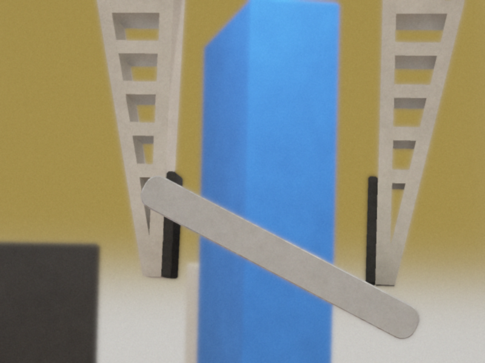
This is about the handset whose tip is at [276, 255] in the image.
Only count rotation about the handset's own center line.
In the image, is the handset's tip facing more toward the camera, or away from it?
toward

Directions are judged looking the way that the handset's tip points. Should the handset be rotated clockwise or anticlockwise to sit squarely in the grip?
clockwise

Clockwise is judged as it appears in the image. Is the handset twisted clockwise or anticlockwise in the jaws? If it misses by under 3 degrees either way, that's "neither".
clockwise

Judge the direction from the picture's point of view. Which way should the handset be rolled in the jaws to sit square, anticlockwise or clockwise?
anticlockwise
